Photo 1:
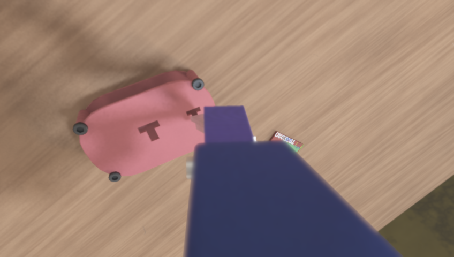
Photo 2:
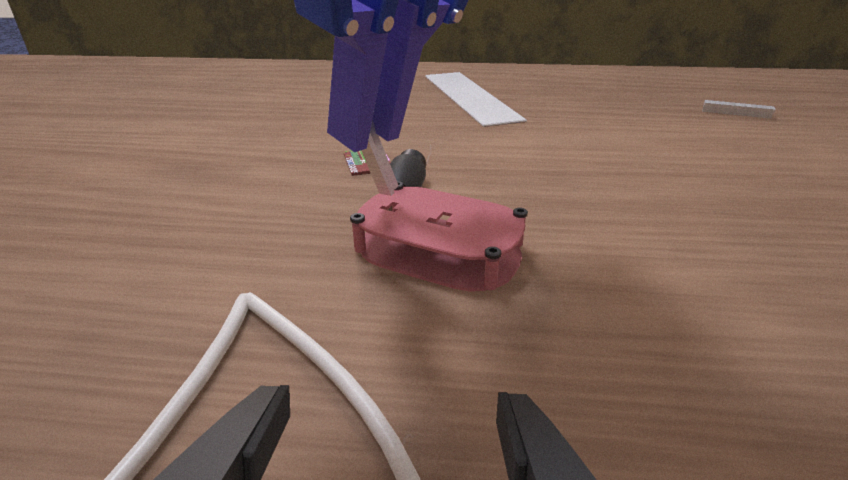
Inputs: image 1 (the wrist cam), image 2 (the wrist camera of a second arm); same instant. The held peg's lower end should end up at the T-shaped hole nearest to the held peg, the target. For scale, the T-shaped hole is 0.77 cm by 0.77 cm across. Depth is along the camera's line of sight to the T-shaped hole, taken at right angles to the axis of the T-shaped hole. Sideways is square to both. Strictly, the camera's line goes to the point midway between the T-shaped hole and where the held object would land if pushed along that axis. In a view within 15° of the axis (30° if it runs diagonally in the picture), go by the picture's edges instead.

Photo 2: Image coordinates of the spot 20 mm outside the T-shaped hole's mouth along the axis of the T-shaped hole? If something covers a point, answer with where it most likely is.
(389, 163)
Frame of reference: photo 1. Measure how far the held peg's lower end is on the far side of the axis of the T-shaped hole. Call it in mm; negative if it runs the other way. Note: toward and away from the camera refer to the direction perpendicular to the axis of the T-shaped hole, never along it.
-0.5
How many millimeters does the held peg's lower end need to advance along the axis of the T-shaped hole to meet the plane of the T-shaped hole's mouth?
8.1 mm
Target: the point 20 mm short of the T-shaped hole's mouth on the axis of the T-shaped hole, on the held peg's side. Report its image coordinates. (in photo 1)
(205, 134)
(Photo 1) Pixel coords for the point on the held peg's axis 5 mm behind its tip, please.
(201, 123)
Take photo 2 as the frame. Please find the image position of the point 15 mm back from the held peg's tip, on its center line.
(378, 159)
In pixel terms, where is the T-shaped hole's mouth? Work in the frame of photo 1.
(194, 115)
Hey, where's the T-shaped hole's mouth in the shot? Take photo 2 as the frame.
(391, 206)
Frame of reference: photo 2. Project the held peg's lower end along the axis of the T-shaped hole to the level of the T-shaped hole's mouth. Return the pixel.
(391, 206)
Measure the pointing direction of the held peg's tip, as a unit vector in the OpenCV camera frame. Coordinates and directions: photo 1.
[-0.52, -0.24, 0.82]
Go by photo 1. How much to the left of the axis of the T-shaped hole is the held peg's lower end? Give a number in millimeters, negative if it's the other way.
0.4
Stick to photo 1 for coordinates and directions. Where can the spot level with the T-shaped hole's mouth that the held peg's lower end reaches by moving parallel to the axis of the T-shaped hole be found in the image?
(193, 114)
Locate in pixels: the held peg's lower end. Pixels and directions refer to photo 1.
(197, 121)
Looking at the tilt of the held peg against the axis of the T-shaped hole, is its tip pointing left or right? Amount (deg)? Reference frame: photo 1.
Left, 16°
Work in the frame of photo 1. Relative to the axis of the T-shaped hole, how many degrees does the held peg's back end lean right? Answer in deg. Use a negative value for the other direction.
16
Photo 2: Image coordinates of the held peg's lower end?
(390, 190)
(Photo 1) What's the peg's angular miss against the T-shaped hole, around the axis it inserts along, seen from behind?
14 degrees clockwise
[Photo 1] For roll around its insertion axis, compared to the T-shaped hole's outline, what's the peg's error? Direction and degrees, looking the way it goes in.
Clockwise 14°
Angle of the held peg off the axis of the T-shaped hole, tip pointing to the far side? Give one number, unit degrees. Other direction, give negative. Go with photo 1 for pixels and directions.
8
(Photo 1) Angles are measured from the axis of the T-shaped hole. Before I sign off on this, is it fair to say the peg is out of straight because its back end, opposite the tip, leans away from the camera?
No
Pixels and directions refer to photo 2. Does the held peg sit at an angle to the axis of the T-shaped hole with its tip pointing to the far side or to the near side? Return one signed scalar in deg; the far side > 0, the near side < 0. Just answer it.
1
